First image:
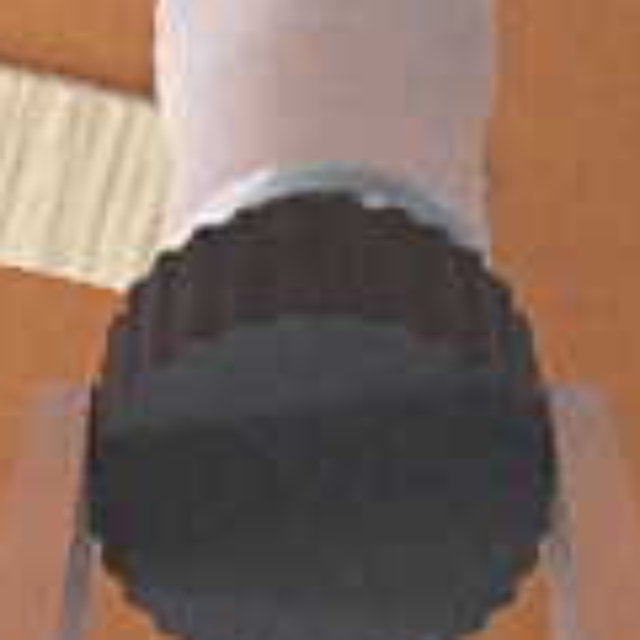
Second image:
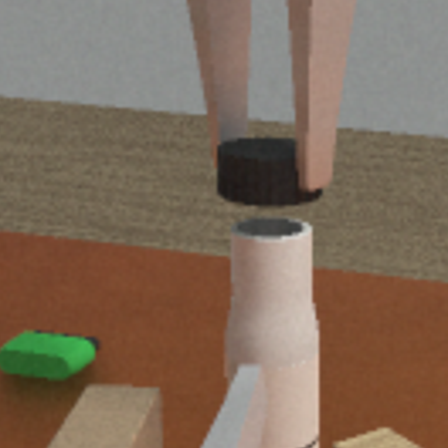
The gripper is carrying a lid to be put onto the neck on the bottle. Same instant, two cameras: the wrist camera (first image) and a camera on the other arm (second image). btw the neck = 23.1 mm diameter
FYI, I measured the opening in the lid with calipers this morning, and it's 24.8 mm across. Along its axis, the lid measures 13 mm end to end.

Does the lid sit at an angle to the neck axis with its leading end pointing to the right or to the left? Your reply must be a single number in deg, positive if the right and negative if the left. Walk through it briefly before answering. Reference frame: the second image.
Leading end at [270, 193]
10 mm back along its center line: [270, 158]
If it were straight, that would be at [270, 158]
The difference has a component of 0.0 px to the left
At about 3.63 px/mm, that's 0.0 / 3.63 = 0.0 mm
Its back end leans asin(0.0 / 10) = 0° that way
=> 0

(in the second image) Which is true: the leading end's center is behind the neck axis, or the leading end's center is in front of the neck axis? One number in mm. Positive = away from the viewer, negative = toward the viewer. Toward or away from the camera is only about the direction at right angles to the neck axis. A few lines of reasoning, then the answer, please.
The second image: leading end at [270, 193], neck at [271, 227]
The first image: leading end at [319, 383], neck at [327, 304]
Let g be the gap along the axis, d the offset away from the second image's camera, and s the offset to the right in the second image
s ≈ -0.1 mm
In the second image it looks 9.6 mm out along the axis: 0.96 g + 0.29 d = 9.6
In the first image it looks -0.5 mm across the axis (right is positive): 0.68 d - 0.73 s = -0.5
Solving: g = 10.3 mm, d = -0.8 mm
=> -0.8
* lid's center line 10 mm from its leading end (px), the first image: [319, 475]
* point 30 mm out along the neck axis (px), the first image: [328, 582]
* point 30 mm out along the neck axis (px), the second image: [269, 123]
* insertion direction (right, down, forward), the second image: [-0.05, 0.93, 0.36]
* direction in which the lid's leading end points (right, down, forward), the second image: [-0.05, 0.93, 0.36]
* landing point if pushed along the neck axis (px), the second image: [271, 228]
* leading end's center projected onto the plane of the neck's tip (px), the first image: [319, 296]

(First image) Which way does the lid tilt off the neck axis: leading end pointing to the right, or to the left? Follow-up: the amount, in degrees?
0°
